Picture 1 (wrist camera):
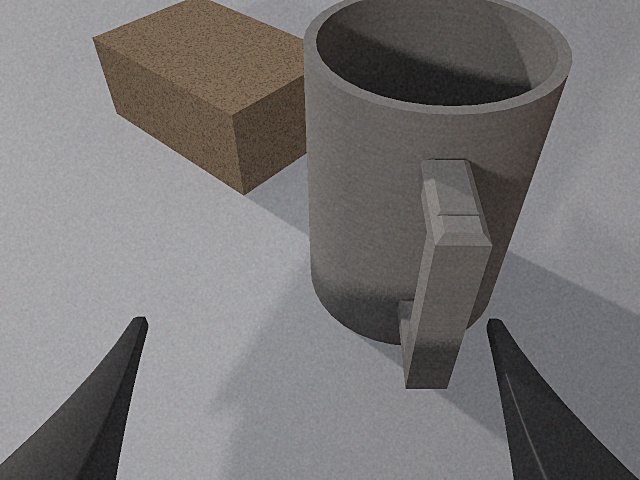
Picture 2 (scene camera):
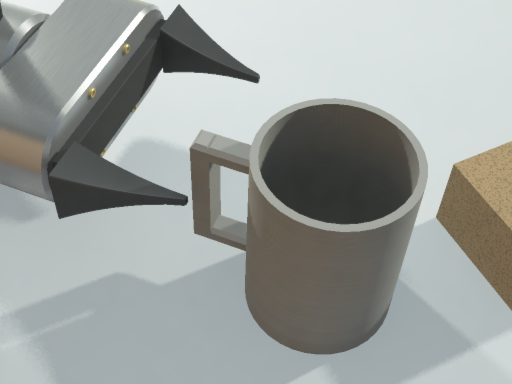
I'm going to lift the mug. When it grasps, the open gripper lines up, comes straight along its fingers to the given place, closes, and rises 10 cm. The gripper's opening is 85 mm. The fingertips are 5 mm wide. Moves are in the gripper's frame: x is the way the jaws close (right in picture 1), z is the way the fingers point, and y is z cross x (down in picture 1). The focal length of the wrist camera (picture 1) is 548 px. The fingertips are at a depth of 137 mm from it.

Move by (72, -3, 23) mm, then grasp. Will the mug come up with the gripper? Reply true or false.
false
